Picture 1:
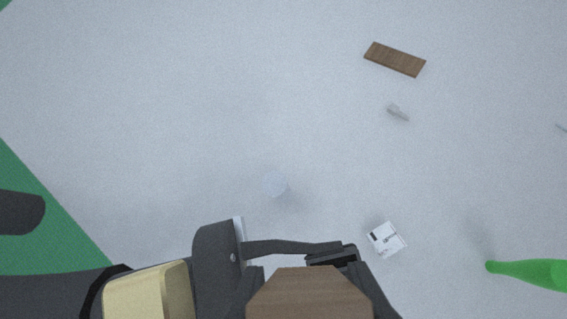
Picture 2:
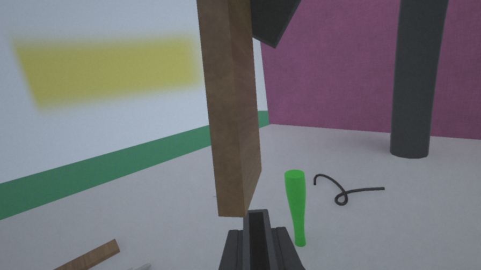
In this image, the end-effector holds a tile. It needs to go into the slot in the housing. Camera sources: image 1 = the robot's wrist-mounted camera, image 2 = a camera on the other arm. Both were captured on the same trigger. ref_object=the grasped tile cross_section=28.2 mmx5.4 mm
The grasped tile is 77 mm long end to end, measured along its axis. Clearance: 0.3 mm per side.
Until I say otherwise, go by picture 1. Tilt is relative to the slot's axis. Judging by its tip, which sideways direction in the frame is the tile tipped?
Left
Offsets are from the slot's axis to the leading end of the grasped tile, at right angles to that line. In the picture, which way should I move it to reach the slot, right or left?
right
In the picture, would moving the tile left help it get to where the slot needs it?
No
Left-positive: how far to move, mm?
-14.3 mm
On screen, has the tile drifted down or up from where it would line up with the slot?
Down
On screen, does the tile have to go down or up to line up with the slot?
Up
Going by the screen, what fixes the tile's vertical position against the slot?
Bring it higher
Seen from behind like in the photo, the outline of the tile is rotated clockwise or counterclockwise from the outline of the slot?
clockwise
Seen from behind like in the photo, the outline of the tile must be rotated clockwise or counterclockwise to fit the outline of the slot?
counterclockwise
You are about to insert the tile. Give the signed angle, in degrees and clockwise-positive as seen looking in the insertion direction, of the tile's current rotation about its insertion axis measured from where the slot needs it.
+10.1°
